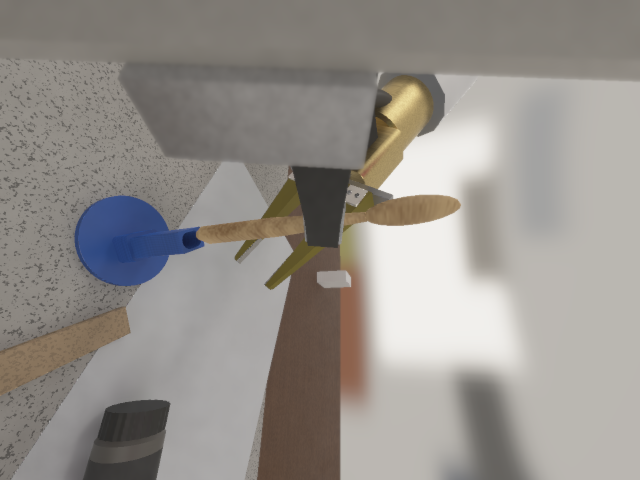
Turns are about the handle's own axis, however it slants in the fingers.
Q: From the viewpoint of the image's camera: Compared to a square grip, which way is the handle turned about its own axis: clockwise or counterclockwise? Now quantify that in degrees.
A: Counterclockwise, 14°
